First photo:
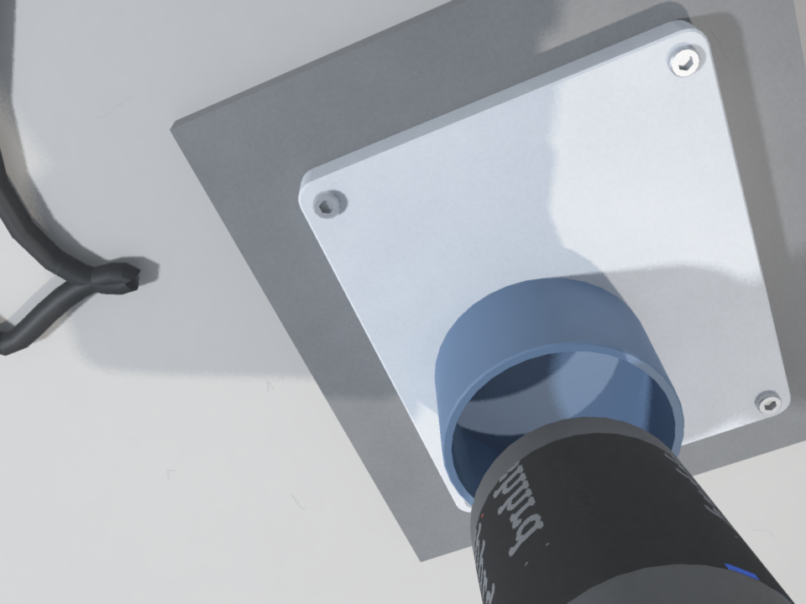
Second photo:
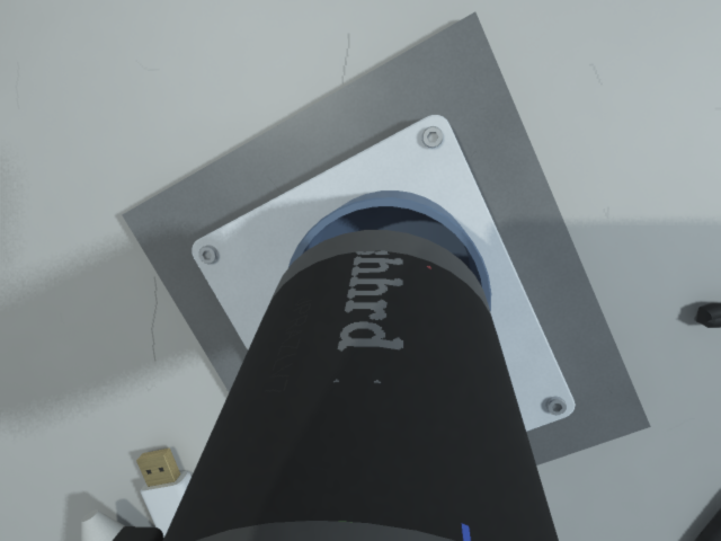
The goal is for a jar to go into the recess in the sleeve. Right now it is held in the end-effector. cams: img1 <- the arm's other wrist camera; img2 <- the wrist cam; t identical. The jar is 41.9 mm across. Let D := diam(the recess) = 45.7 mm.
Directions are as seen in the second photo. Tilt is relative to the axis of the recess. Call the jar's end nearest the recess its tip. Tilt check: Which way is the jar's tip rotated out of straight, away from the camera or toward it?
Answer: The tip is rotated 16.1° toward the camera.
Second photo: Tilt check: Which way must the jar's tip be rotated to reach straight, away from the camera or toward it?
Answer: The tip must be rotated 16.1° away from the camera.
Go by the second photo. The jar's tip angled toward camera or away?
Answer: toward
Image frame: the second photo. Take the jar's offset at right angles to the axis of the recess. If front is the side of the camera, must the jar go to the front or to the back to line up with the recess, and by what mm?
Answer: To the back, 2.0 mm.
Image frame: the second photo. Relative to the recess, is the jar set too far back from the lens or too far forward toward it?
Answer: Too far forward toward the lens, 2.0 mm.
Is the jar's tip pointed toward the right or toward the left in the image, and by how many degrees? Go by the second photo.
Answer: Toward the left, 4.4°
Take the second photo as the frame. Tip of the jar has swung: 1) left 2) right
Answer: 1
